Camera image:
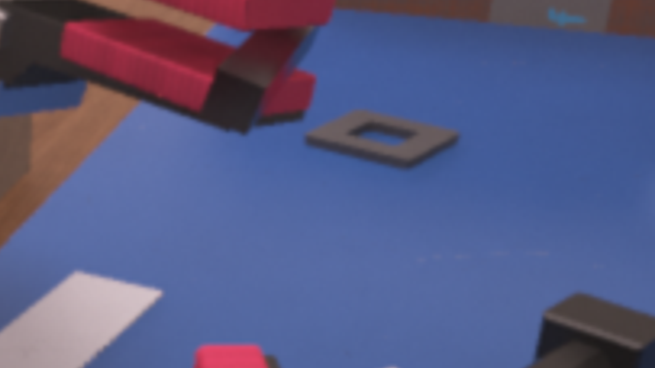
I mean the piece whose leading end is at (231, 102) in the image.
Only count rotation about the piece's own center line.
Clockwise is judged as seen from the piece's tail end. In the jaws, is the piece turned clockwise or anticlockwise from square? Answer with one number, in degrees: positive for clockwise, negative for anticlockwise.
-11

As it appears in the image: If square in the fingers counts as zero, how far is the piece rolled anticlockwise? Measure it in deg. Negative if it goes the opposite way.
-11
